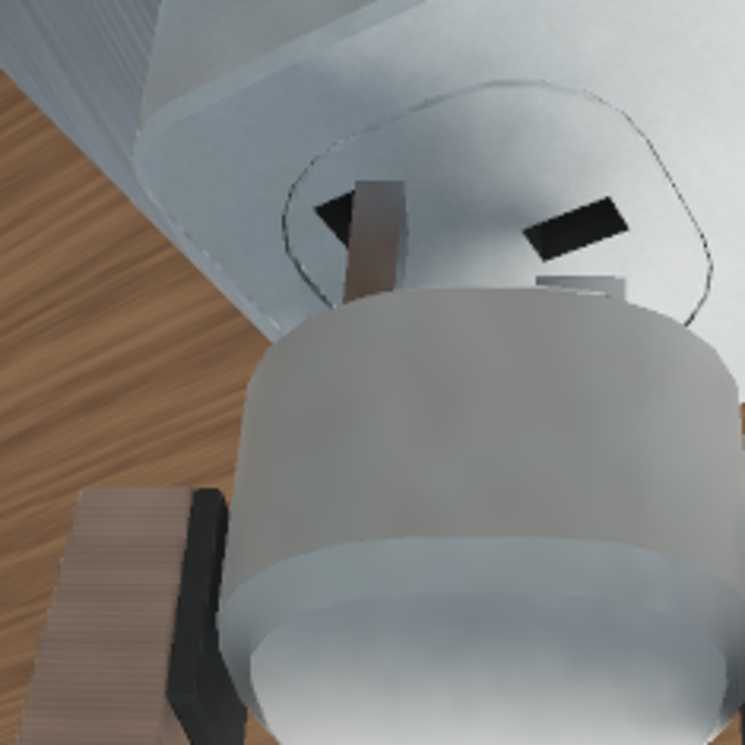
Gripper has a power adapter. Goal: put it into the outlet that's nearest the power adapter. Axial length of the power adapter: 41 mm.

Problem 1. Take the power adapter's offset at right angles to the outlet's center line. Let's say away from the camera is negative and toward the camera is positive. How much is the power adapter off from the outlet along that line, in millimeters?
+2 mm
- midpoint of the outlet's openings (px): (503, 257)
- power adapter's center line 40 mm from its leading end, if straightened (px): (527, 681)
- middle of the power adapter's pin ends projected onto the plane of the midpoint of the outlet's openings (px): (493, 243)
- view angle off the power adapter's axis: 48.8 degrees
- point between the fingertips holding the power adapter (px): (491, 546)
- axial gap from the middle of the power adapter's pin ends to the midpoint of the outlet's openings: 6 mm
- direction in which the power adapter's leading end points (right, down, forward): [0.00, -0.85, 0.52]

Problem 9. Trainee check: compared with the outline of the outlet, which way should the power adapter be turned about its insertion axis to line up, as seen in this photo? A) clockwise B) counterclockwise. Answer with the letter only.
B
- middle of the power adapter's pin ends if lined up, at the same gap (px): (507, 301)
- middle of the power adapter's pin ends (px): (497, 287)

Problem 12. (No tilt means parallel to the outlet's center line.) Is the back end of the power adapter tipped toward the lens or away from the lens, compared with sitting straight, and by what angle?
Away from the lens, 1.7°

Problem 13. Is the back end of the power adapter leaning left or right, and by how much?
Left, 4.1°
